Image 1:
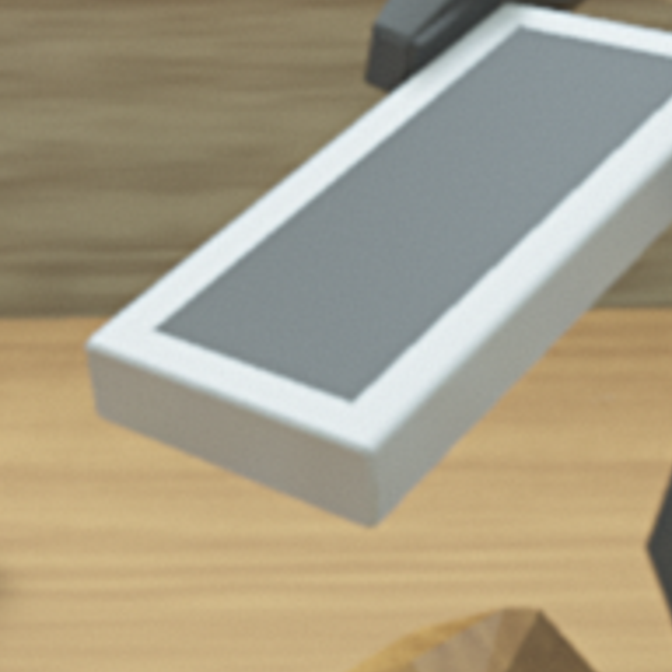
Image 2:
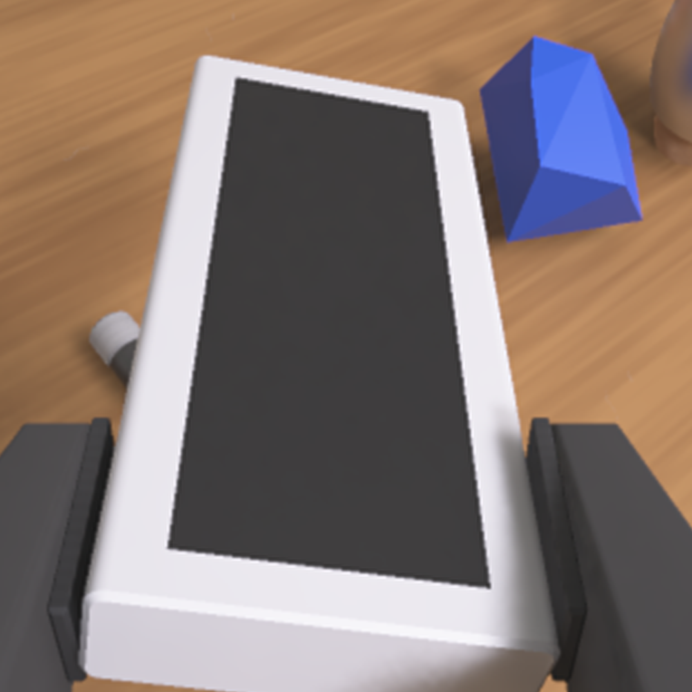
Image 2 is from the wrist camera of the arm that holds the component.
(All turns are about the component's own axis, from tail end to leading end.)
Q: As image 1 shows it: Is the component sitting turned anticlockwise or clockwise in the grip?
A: Anticlockwise
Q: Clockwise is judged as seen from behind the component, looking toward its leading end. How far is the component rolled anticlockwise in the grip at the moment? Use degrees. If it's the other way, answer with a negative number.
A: -11.1
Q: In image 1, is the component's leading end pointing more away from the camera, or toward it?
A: Toward
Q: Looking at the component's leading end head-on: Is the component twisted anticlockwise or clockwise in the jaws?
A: Anticlockwise
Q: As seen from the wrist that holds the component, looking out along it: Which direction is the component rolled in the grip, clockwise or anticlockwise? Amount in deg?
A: Clockwise, 11.1 deg
